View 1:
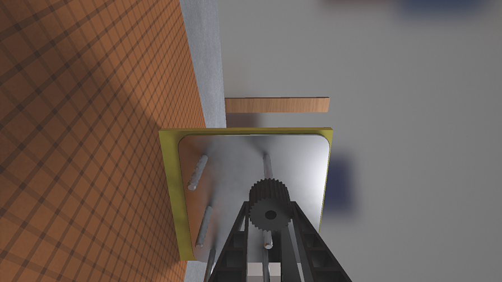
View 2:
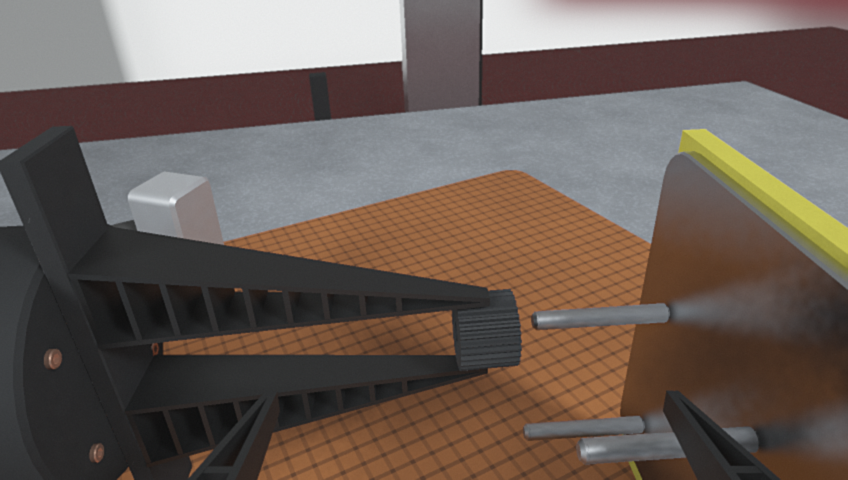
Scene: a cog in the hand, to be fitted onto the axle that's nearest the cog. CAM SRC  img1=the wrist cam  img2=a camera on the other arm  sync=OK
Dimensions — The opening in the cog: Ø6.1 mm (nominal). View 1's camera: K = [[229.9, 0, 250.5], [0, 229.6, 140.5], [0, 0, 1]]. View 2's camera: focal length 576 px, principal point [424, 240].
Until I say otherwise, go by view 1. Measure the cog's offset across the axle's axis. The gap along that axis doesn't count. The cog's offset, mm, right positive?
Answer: -1 mm
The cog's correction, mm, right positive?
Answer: 1 mm
